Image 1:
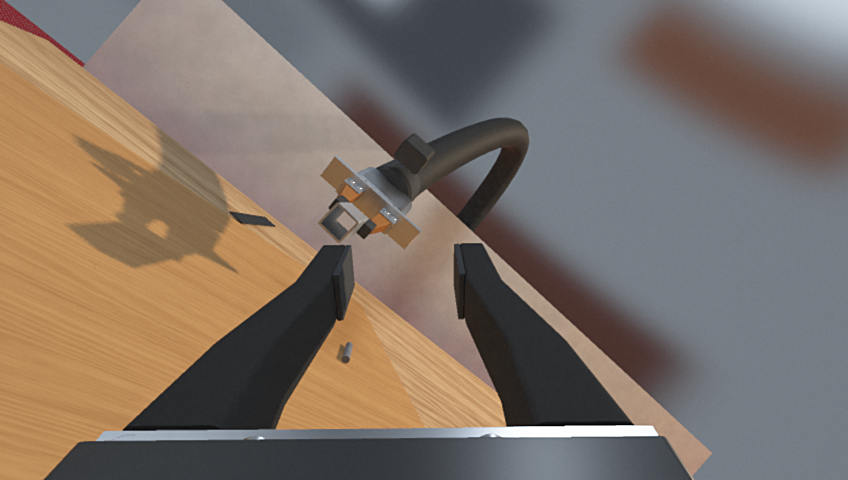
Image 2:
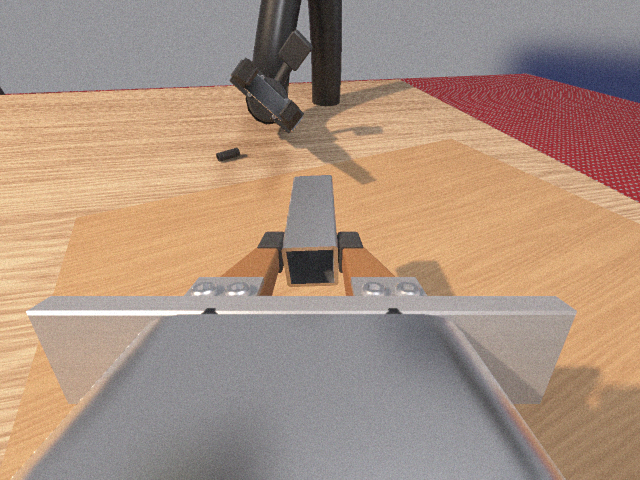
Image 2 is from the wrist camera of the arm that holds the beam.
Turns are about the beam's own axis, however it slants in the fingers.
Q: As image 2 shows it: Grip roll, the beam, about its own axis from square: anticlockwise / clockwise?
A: anticlockwise
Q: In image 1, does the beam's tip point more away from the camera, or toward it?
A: toward
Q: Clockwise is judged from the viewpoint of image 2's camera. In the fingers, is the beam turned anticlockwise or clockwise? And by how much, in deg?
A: anticlockwise, 3 degrees
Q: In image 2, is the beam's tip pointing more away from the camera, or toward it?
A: away
